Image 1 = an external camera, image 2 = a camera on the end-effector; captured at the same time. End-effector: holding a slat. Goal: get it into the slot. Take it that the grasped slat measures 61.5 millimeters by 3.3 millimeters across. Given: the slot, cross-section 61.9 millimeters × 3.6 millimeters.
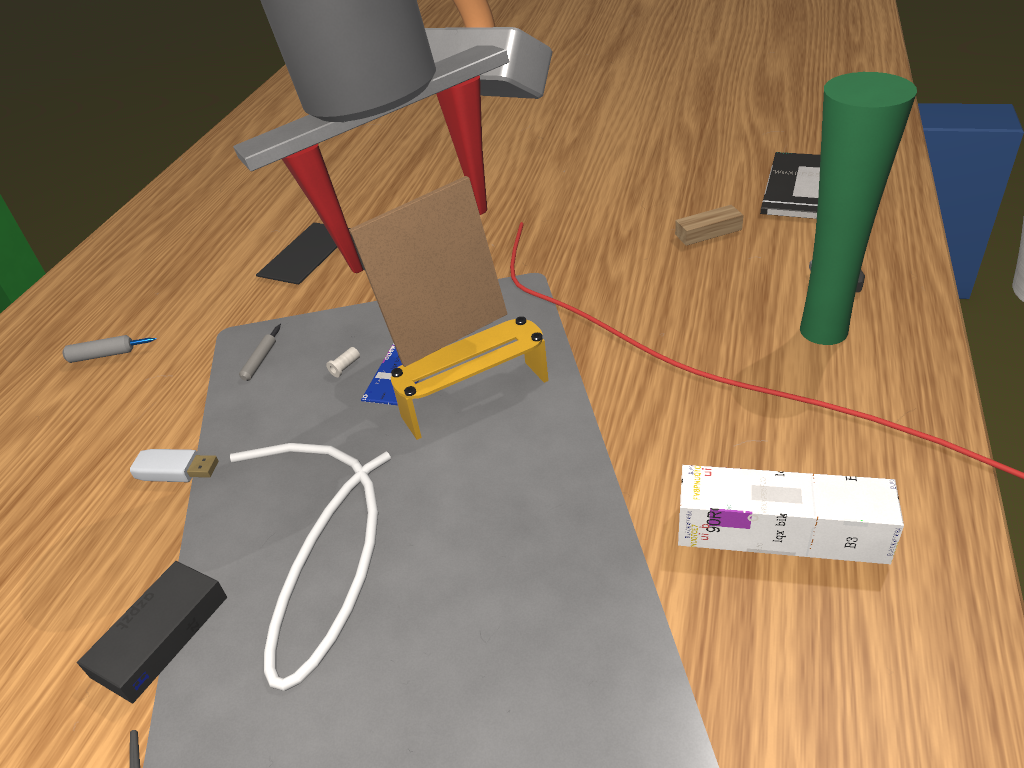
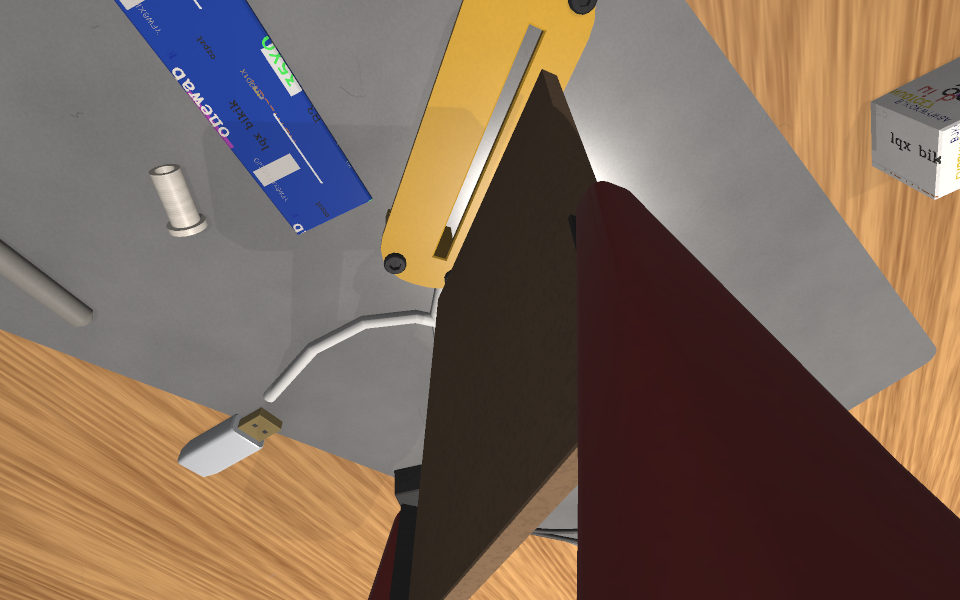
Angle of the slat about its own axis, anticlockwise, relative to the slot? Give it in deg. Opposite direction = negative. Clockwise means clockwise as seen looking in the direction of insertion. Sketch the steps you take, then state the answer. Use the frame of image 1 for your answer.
Across its leading end, its midline runs from [403, 366] to [506, 313]
Matched to the slot, that would run from [403, 365] to [506, 313]
So it's rolled about 1° anticlockwise
Answer: +1
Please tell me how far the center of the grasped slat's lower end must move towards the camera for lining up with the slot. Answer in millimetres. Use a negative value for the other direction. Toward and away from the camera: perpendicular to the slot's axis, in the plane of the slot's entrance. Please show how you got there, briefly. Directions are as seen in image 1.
Image 1: leading end at [455, 339], slot at [466, 359]
Image 2: leading end at [488, 203], slot at [482, 157]
Let g be the gap along the axis, d the offset away from image 1's camera, and s the offset to the right in image 1
s ≈ -3.8 mm
In image 1 it looks 11.2 mm out along the axis: 0.78 g + 0.63 d = 11.2
In image 2 it looks 10.0 mm out along the axis: 0.4 g - 0.81 d - 0.44 s = 10.0
Solving: g = 16.2 mm, d = -2.3 mm
Answer: -2.3
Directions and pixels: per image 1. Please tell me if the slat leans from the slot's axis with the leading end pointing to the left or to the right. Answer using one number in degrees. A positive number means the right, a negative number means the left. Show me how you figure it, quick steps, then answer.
Leading end at [455, 339]
50 mm back along its center line: [427, 256]
If it were straight, that would be at [440, 257]
The difference has a component of 12.3 px to the left
At about 2.09 px/mm, that's 12.3 / 2.09 = 5.9 mm
Its tail end leans asin(5.9 / 50) = 7° that way, so its leading end points to the right
Answer: +7
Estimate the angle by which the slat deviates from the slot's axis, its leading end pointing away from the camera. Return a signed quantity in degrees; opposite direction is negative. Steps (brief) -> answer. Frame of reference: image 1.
Leading end at [455, 339]
50 mm back along its center line: [427, 256]
If it were straight, that would be at [440, 257]
The difference has a component of 4.1 px further from the camera
At about 1.12 px/mm, that's 4.1 / 1.12 = 3.7 mm
Its tail end leans asin(3.7 / 50) = 4° that way, so its leading end points nearer to the camera
Answer: -4
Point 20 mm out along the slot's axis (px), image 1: [461, 329]
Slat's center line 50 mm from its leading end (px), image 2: [492, 363]
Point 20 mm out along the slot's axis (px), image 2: [494, 192]
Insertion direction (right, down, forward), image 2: [-0.13, -0.60, 0.79]
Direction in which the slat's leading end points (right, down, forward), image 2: [0.00, -0.64, 0.77]
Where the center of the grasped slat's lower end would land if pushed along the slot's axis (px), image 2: [478, 174]
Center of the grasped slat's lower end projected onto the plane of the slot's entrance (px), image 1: [460, 363]
